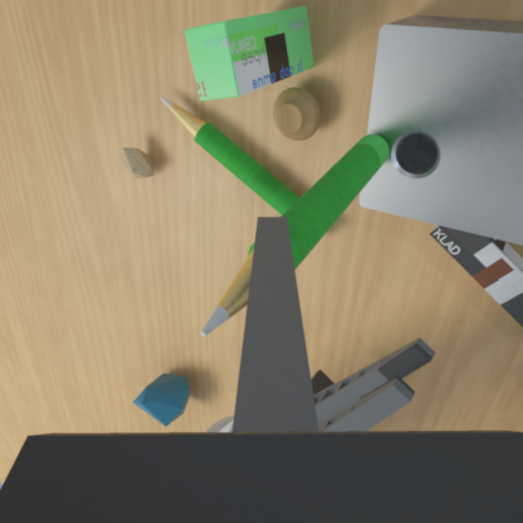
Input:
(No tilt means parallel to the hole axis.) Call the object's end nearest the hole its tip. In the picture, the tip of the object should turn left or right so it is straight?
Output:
right
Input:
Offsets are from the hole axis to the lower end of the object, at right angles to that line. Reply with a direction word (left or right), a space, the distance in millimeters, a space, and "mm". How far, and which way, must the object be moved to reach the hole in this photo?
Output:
right 19.3 mm
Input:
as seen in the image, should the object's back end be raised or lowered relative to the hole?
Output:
it should be raised.
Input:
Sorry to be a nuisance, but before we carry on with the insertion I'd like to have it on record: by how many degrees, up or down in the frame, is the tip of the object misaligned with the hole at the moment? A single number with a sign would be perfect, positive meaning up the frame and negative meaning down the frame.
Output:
+3°
